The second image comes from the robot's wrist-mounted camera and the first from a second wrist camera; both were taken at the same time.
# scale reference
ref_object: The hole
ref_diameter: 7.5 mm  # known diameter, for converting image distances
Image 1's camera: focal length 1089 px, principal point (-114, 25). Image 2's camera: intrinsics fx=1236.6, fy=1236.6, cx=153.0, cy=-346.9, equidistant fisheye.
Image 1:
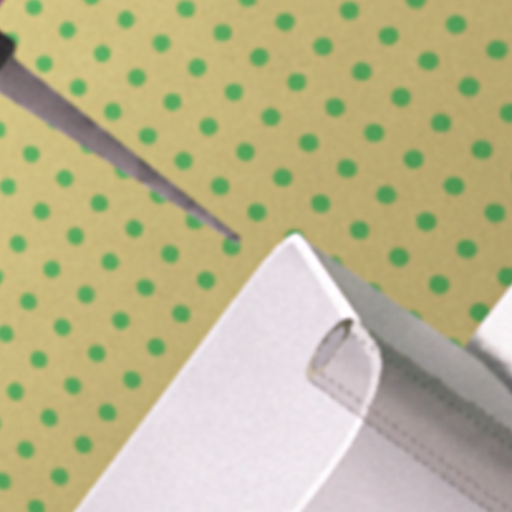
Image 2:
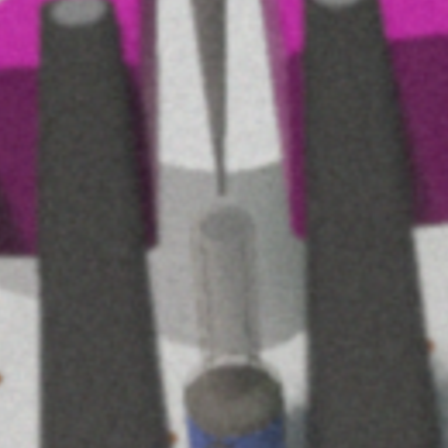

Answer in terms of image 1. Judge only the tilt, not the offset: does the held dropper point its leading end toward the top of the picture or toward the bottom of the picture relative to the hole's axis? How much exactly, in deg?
0°
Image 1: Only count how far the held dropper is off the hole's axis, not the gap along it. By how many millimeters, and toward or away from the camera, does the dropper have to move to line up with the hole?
13.4 mm away from the camera.
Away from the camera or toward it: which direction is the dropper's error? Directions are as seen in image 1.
Toward the camera.
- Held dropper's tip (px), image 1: (238, 240)
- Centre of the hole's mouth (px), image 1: (328, 347)
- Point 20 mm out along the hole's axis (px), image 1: (211, 264)
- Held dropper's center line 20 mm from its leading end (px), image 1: (118, 154)
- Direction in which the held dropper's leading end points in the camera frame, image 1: [0.79, 0.57, -0.21]
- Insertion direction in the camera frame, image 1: [0.79, 0.57, -0.22]
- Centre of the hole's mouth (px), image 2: (221, 226)
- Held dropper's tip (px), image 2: (222, 194)
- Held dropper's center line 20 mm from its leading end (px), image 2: (215, 95)
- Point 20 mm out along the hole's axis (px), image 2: (215, 140)
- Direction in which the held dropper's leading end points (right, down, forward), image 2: [0.08, 0.95, 0.30]
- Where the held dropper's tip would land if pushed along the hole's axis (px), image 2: (228, 283)
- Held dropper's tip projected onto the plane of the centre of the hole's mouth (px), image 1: (371, 334)
